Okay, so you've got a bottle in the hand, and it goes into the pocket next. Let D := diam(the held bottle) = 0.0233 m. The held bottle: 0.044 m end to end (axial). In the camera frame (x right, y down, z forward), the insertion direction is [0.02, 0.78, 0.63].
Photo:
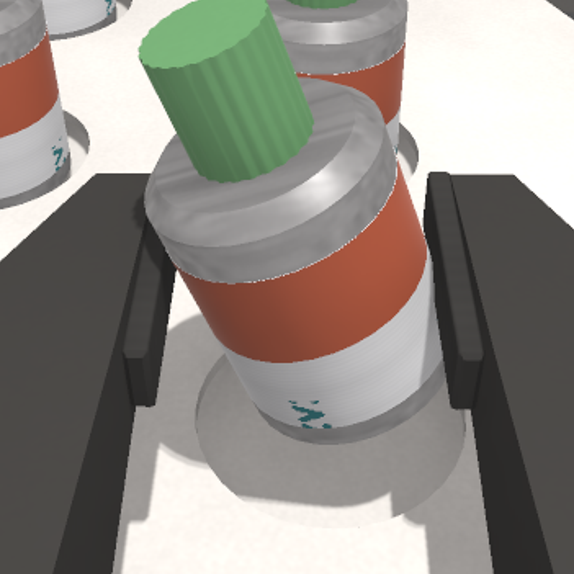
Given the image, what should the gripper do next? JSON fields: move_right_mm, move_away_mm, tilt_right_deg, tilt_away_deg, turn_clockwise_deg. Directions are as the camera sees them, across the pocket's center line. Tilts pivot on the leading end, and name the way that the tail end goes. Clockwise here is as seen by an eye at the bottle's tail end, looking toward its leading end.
{"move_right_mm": -2.6, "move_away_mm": -2.1, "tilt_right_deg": 19, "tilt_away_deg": 2, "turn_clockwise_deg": 0}
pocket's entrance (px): (329, 410)
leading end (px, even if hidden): (355, 366)
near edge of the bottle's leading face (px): (354, 438)
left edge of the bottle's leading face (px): (273, 380)
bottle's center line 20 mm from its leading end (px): (295, 234)
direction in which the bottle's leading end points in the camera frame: [0.34, 0.73, 0.59]
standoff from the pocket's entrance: 5.0 mm
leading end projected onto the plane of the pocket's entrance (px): (353, 396)
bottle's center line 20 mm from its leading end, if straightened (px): (362, 225)
